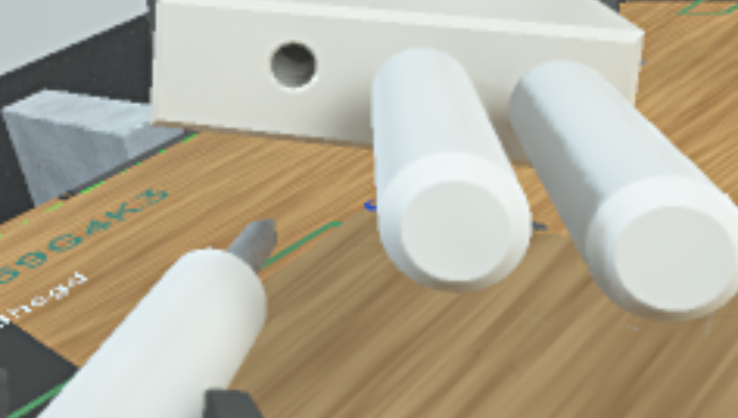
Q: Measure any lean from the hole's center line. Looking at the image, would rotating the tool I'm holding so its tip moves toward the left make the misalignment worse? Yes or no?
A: No
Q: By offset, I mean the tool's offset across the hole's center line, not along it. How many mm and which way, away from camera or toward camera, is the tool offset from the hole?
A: 24 mm away from the camera.
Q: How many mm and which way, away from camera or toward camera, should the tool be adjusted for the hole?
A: 24 mm toward the camera.
